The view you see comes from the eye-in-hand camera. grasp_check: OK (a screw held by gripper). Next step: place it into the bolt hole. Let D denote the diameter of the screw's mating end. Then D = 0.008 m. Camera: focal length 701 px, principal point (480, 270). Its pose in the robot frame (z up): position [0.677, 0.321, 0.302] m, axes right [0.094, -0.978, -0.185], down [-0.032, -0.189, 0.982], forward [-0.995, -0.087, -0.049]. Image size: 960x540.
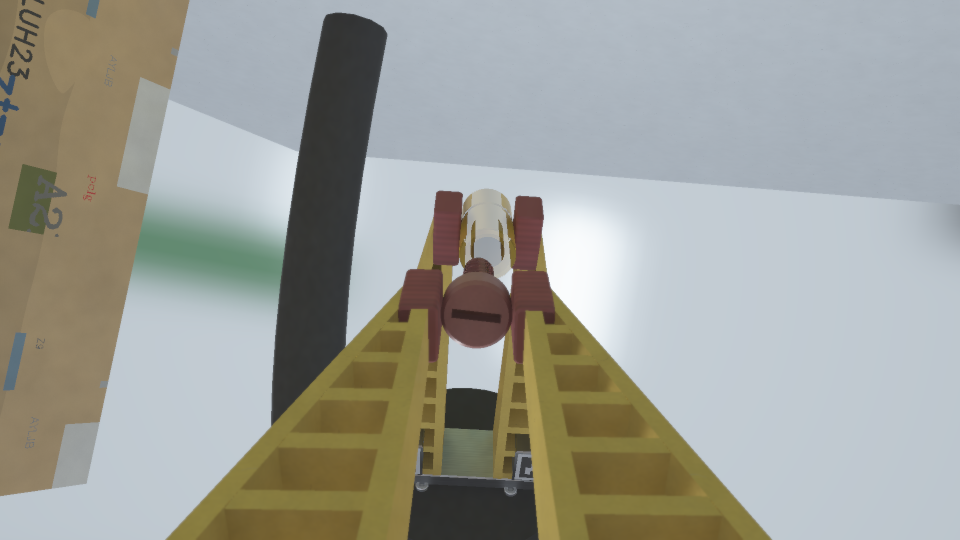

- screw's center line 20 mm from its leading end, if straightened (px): (478, 309)
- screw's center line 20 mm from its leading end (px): (477, 295)
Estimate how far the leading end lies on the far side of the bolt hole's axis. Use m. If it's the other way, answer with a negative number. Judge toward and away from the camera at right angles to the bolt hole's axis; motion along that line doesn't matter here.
-0.0027
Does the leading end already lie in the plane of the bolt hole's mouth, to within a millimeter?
no
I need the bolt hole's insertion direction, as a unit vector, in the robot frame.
[-0.89, 0.00, -0.46]
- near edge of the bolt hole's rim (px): (487, 239)
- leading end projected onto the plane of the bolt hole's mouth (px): (478, 246)
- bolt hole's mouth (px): (487, 255)
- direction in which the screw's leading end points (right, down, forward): [0.01, -0.27, 0.96]
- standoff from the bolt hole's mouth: 0.0167 m
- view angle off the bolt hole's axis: 23.9 deg
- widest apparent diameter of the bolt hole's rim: 34 px
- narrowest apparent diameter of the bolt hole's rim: 31 px
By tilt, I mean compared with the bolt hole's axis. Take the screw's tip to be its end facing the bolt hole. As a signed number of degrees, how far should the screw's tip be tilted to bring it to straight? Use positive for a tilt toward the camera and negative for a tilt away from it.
+9.5°
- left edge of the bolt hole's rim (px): (470, 255)
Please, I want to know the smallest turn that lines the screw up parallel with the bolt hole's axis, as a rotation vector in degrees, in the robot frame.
[1, -9, -2]
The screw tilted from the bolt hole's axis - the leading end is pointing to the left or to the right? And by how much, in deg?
right, 0.5 deg
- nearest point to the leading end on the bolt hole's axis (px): (488, 281)
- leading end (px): (478, 271)
